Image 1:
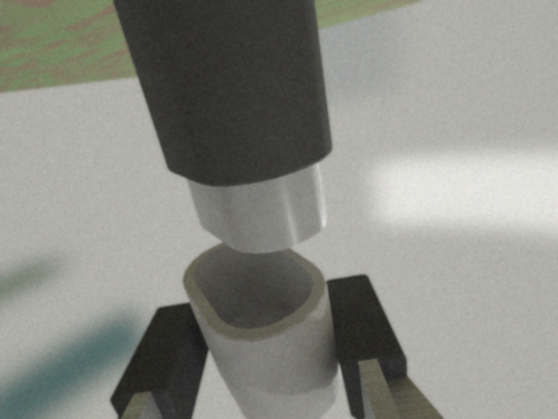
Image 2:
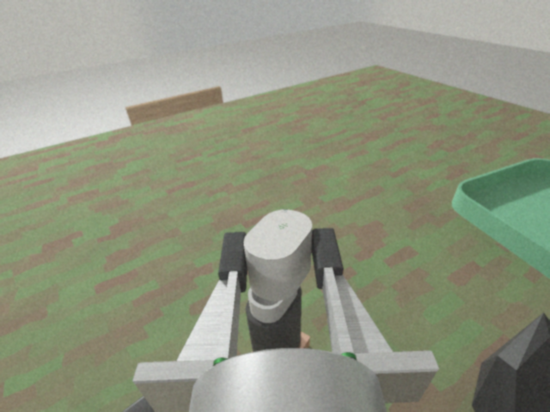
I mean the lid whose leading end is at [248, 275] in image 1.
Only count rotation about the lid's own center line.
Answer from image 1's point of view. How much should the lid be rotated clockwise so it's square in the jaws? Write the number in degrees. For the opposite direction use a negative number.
32
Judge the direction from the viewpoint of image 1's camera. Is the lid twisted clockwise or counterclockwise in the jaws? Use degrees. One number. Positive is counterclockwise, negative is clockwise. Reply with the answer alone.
32
